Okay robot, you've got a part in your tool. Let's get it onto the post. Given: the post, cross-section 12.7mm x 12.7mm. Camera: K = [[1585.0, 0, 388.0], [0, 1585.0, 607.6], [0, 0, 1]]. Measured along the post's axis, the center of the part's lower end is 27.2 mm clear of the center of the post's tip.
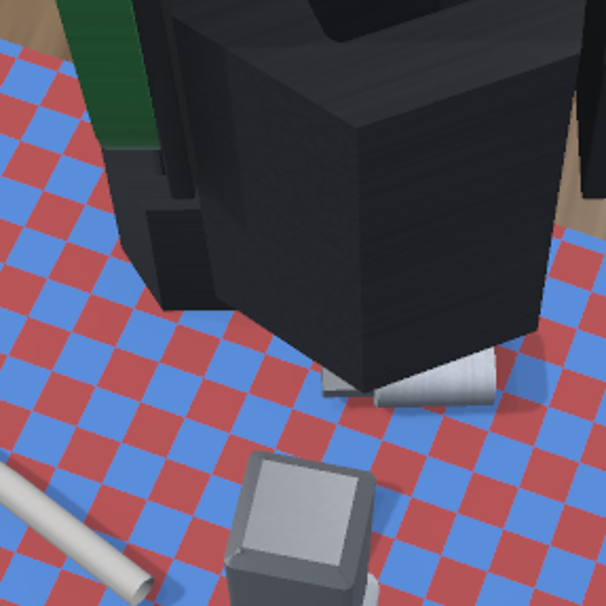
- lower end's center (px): [387, 239]
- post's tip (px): [300, 512]
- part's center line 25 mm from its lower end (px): [387, 16]
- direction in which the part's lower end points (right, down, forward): [0.00, 0.39, 0.92]
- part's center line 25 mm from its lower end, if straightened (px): [403, 31]
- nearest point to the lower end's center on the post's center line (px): [297, 375]

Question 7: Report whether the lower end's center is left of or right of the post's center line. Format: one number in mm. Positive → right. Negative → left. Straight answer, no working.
7.0

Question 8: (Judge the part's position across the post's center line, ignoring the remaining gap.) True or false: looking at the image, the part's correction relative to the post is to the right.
False

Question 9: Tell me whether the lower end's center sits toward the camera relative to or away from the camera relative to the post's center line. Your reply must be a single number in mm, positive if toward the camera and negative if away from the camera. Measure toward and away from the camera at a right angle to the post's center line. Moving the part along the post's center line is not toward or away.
-12.9

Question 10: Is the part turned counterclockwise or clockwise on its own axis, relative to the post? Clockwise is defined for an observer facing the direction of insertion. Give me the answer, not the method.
counterclockwise

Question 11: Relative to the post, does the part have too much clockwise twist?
No.

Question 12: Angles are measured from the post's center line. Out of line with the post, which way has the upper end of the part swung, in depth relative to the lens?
Away from the lens

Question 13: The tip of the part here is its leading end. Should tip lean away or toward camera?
away
